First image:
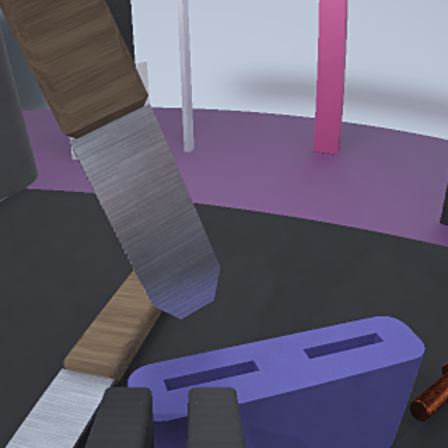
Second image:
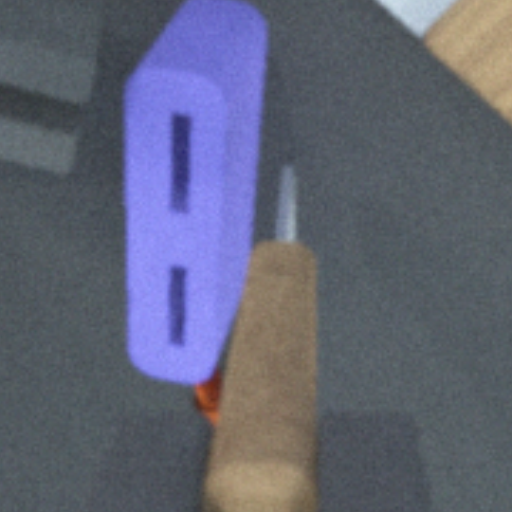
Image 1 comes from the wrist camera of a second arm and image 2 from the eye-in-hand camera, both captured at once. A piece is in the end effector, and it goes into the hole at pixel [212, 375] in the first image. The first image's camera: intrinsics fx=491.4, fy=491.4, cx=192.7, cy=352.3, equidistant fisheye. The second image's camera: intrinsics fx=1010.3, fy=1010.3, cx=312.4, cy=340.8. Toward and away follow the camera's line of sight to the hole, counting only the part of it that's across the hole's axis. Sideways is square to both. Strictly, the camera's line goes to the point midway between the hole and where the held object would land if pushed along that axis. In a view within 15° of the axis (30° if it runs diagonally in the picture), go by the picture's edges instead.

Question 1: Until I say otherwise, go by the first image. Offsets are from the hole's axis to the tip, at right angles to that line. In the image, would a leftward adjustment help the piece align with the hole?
No
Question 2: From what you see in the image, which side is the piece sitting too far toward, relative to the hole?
The left
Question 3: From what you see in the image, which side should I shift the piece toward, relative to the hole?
The right
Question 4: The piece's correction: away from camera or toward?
Toward the camera.
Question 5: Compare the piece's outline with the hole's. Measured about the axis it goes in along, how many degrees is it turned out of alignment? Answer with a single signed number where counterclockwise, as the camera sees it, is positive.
+8 degrees
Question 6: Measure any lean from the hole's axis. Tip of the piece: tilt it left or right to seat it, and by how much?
Left by 20°
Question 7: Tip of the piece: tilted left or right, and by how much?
Right by 20°
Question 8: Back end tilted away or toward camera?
away
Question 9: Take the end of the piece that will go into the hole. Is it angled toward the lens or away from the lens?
Toward the lens
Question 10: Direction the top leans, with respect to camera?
Away from the camera.
